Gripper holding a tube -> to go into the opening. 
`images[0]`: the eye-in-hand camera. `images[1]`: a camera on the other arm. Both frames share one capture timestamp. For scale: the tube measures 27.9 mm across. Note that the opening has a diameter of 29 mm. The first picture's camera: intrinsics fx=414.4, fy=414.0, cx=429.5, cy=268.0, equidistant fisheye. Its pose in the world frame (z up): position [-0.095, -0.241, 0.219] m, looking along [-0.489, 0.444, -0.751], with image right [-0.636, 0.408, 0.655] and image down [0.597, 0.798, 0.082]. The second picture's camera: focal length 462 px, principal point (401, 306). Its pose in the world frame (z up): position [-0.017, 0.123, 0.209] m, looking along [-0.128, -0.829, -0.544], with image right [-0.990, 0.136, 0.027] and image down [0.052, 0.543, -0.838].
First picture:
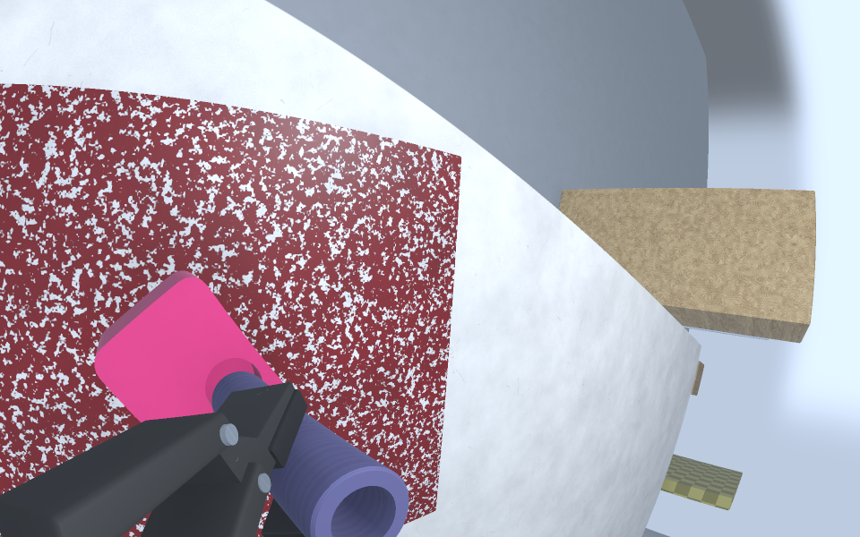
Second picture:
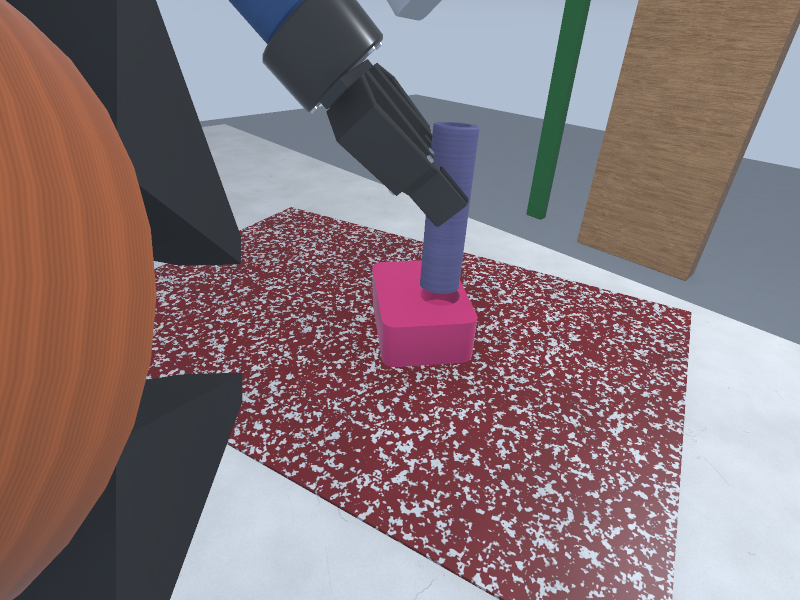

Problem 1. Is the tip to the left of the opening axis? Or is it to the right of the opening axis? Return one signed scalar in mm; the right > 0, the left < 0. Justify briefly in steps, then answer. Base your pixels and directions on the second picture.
Tip at (439, 285), opening at (439, 294)
Gap along the axis ≈ 9.9 mm
Pushed straight in, it lands at (438, 296)
Its miss has a component of 1.4 px to the left
Scale that way ≈ 1.38 px/mm
Offset = 1.4 / 1.38 = 1.0 mm
Answer: -1.0
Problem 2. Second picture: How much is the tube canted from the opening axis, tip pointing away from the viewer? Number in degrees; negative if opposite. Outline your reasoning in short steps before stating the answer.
If it were straight, the tube would be seen about 60° from end-on
It's seen about 65° from end-on
Its tail end leans 65 - 60 = 5° away from the viewer, so its tip points toward the viewer
Answer: -5
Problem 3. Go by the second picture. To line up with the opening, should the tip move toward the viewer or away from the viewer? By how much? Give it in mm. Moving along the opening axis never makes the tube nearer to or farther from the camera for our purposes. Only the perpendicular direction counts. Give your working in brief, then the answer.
The second picture: tip at (439, 285), opening at (439, 294)
The first picture: tip at (241, 401), opening at (234, 387)
Let g be the gap along the axis, d the offset away from the second picture's camera, and s the offset to the right in the second picture
s ≈ -1.0 mm
In the second picture it looks 6.8 mm out along the axis: 0.85 g + 0.52 d = 6.8
In the first picture it looks 6.7 mm out along the axis: 0.41 g - 0.9 d + 0.16 s = 6.7
Solving: g = 9.9 mm, d = -3.1 mm
Answer: 3.1 mm away
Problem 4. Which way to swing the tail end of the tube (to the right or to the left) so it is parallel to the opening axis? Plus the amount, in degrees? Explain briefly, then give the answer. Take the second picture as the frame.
Tip at (439, 285)
50 mm back along its center line: (446, 216)
If it were straight, that would be at (444, 218)
The difference has a component of 1.6 px to the right
At about 1.53 px/mm, that's 1.6 / 1.53 = 1.0 mm
Its tail end leans asin(1.0 / 50) = 1° that way, so its tip points to the left
Answer: 1° left
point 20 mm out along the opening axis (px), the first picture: (246, 402)
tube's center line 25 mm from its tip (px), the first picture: (257, 418)
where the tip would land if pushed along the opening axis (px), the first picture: (235, 393)
